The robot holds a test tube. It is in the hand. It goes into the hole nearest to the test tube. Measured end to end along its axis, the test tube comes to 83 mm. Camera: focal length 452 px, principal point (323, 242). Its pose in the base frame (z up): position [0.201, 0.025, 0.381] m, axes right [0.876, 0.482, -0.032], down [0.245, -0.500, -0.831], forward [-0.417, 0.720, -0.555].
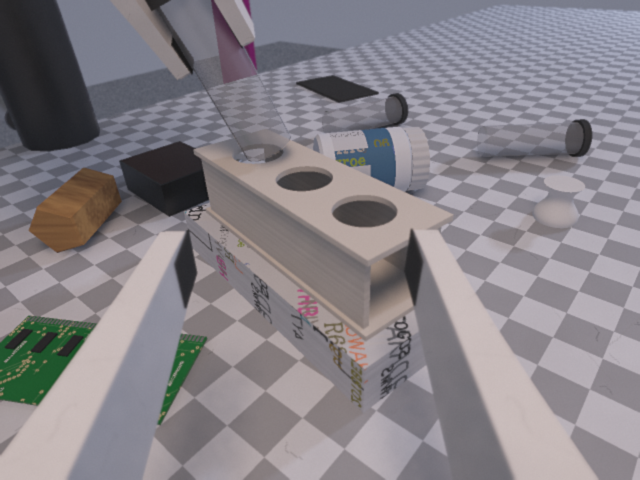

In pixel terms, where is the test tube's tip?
(269, 148)
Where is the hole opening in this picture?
(257, 153)
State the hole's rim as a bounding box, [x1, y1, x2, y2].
[232, 143, 283, 163]
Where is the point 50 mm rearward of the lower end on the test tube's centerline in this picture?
(216, 55)
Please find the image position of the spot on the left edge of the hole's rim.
(232, 155)
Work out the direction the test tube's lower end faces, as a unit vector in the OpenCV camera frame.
[0.42, 0.74, 0.54]
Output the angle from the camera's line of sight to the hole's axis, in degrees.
68°
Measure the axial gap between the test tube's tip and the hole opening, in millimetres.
4.5 mm
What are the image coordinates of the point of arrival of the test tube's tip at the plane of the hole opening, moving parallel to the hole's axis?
(270, 157)
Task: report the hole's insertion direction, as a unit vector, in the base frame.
[0.00, 0.00, -1.00]
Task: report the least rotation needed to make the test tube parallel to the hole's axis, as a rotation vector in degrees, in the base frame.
[-13, 19, 0]
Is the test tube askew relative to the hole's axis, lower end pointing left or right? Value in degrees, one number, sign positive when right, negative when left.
+23
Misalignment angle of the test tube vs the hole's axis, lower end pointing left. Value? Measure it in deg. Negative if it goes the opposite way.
-23
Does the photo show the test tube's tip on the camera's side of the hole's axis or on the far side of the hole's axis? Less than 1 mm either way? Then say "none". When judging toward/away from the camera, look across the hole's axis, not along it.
Camera's side
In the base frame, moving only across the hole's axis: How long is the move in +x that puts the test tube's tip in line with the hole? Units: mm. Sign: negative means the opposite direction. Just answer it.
-9.0
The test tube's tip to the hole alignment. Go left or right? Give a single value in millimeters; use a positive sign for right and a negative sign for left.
-6.3
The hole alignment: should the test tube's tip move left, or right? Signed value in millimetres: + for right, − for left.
-6.3
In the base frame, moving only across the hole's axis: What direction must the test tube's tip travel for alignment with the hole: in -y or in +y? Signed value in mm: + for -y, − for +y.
-1.4
